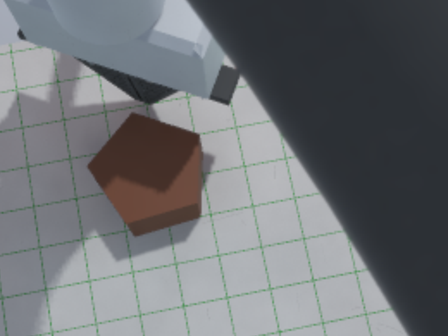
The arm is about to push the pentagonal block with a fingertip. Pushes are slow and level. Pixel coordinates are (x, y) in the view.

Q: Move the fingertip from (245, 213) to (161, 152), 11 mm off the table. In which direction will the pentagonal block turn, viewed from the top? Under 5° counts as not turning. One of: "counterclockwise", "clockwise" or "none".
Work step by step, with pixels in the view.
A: In the view, it goes mostly left.
The center of mass is at (152, 175).
The push's line passes above the center of mass.
Pushing left, above the center of mass, turns it counterclockwise.
Answer: counterclockwise
